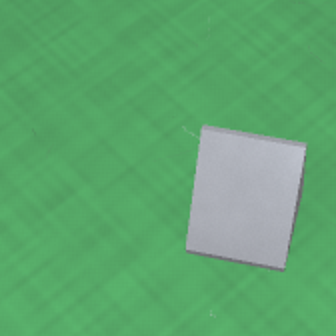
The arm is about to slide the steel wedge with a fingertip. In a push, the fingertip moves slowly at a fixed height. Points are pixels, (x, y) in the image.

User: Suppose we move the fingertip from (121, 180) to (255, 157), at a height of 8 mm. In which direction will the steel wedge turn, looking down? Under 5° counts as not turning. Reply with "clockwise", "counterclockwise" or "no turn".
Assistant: clockwise
